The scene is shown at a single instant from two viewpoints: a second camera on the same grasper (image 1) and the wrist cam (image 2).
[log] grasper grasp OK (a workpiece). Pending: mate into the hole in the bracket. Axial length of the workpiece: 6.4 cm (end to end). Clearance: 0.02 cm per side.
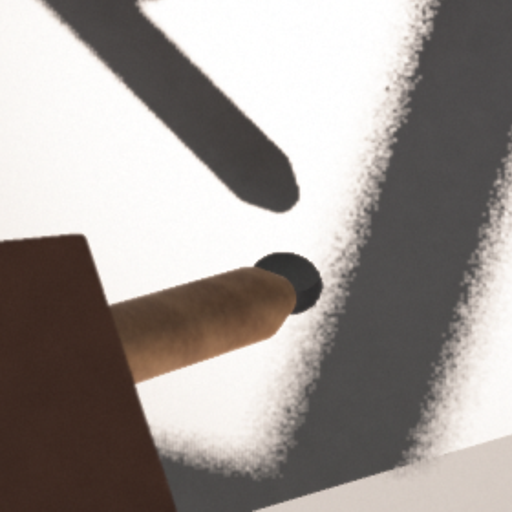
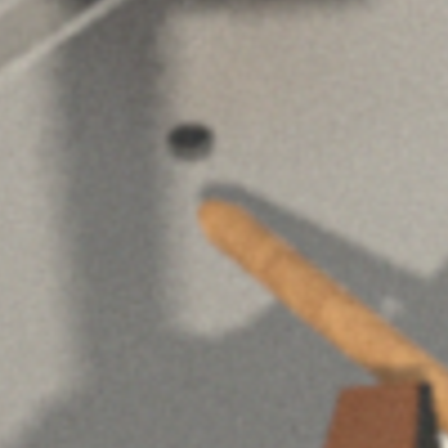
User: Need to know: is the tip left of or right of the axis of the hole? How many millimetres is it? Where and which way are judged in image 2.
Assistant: right, 0.5 mm
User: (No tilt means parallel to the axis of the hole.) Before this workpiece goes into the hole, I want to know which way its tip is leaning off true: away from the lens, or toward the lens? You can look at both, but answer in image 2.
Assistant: Toward the lens
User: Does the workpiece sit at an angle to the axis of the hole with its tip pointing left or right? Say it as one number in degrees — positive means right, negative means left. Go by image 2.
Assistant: -32
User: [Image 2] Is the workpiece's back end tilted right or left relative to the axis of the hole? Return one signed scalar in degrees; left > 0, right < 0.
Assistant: -32
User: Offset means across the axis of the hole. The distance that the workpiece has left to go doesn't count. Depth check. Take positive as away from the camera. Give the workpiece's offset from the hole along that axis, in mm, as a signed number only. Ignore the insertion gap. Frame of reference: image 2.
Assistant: +4.8
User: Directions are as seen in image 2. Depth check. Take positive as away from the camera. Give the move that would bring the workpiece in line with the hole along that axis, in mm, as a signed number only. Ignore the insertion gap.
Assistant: -4.8
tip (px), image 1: [278, 295]
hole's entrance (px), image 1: [285, 283]
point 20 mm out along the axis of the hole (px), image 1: [270, 406]
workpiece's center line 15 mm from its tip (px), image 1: [173, 328]
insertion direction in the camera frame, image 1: [0.22, -0.37, 0.90]
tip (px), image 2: [207, 210]
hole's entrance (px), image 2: [191, 142]
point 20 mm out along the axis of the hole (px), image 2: [205, 221]
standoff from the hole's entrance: 10.4 mm
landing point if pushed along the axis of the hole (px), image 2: [199, 171]
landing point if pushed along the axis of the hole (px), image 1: [285, 236]
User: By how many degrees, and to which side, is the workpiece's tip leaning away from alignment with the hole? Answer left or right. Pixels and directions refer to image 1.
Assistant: 32 degrees, right
